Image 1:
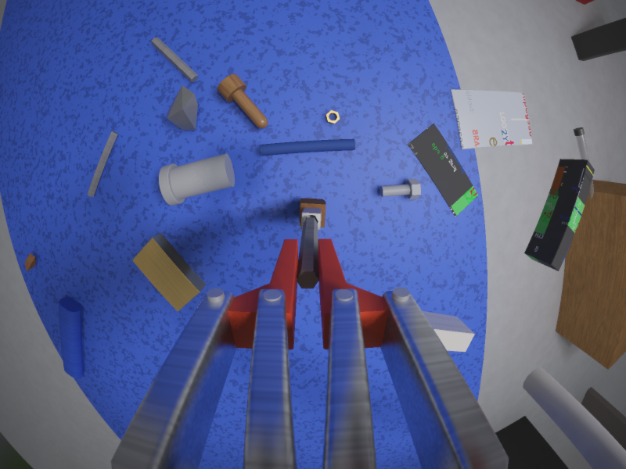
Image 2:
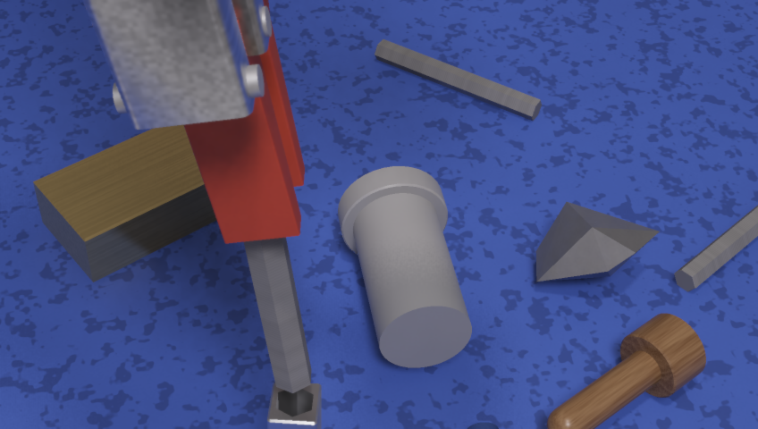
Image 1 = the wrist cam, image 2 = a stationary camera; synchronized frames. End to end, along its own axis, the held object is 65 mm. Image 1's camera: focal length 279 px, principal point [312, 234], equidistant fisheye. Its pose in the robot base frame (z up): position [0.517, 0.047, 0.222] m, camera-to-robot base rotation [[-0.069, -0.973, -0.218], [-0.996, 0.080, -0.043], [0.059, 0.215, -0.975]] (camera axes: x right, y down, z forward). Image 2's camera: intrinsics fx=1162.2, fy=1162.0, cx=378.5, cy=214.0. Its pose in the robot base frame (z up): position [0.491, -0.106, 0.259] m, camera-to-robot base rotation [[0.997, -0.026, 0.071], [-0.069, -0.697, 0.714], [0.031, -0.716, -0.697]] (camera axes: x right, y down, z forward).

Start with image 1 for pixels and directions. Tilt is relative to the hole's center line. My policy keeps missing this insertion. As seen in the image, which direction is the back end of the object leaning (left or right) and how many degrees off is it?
Right, 2 degrees

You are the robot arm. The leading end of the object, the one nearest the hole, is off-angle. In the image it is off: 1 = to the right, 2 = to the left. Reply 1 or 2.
2
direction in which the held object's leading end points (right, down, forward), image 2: [0.09, 0.76, 0.64]
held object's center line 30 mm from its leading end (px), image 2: [271, 271]
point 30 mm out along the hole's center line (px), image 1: [308, 231]
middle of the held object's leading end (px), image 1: [310, 223]
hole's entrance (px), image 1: [311, 221]
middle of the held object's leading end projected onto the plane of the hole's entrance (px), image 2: [294, 401]
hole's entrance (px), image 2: [294, 401]

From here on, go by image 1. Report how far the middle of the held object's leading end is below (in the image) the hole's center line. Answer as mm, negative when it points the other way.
0.1
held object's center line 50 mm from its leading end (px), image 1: [308, 261]
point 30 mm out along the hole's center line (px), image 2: [293, 294]

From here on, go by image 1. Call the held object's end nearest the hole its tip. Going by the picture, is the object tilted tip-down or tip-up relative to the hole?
tip-up

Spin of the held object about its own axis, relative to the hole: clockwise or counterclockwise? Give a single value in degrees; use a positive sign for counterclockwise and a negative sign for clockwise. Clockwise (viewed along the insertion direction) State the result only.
3
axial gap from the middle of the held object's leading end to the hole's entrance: 6.7 mm
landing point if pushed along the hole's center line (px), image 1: [311, 221]
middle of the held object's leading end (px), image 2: [294, 378]
